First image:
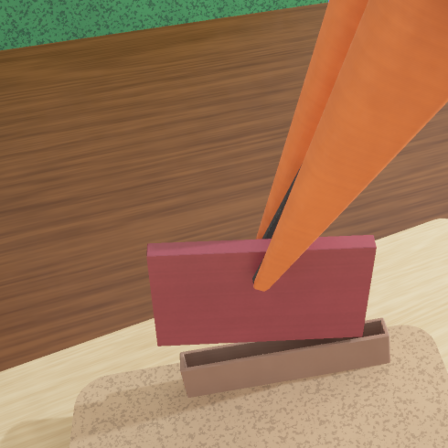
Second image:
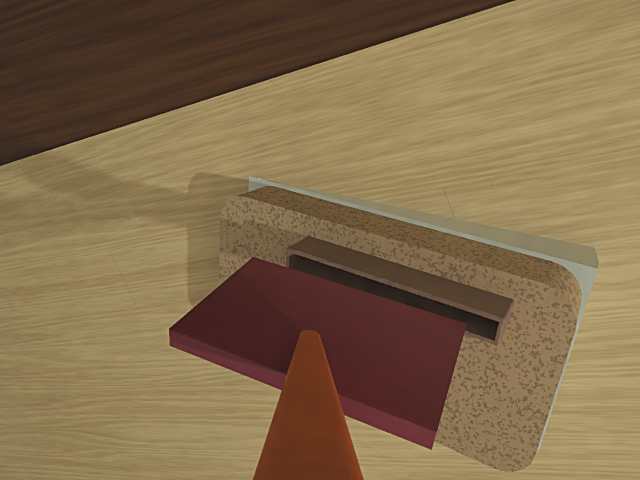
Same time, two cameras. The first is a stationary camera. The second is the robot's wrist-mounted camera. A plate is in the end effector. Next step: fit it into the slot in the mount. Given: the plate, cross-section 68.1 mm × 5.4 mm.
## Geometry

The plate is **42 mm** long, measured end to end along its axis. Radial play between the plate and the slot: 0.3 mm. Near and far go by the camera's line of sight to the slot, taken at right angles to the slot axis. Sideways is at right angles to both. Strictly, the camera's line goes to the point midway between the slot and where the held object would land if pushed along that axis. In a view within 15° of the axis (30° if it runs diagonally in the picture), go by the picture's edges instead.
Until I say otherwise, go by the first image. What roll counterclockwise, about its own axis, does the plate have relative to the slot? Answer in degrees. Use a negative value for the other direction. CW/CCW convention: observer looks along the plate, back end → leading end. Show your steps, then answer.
Across its leading end, its midline runs from (157,340) to (360,330)
Matched to the slot, that would run from (157,344) to (360,326)
So it's rolled about 3° clockwise
Answer: -3
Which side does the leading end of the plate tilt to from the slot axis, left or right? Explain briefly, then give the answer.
Leading end at (260,335)
30 mm back along its center line: (261,273)
If it were straight, that would be at (248,269)
The difference has a component of 12.4 px right
At about 3.23 px/mm, that's 12.4 / 3.23 = 3.8 mm
Its back end leans asin(3.8 / 30) = 7° that way, so its leading end points left
Answer: left
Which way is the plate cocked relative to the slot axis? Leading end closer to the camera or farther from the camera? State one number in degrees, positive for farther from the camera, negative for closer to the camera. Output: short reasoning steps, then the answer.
If it were straight, the plate would be seen about 43° from end-on
It's seen about 38° from end-on
Its back end leans 43 - 38 = 5° closer to the camera, so its leading end points farther from the camera
Answer: +5
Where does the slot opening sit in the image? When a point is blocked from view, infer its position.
(283,343)
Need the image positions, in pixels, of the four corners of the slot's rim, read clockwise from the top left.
(183,353), (380,320), (384,333), (184,367)
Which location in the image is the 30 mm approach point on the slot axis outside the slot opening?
(273,279)
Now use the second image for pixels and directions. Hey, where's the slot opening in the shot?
(382,292)
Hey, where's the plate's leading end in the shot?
(351,295)
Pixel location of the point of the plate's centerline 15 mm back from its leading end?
(333,321)
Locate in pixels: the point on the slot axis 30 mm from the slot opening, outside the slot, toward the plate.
(336,336)
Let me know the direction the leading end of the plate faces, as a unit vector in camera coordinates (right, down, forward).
[0.39, -0.38, 0.84]
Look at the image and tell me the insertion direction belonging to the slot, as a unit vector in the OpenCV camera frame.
[0.50, -0.27, 0.83]
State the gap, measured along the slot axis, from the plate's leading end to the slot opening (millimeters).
6.5
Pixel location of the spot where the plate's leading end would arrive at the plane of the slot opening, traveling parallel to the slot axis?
(361,287)
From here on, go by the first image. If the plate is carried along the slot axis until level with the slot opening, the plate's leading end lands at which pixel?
(262,348)
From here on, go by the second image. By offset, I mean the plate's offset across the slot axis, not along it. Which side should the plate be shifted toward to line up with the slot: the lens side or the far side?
the lens side
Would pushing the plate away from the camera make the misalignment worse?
Yes
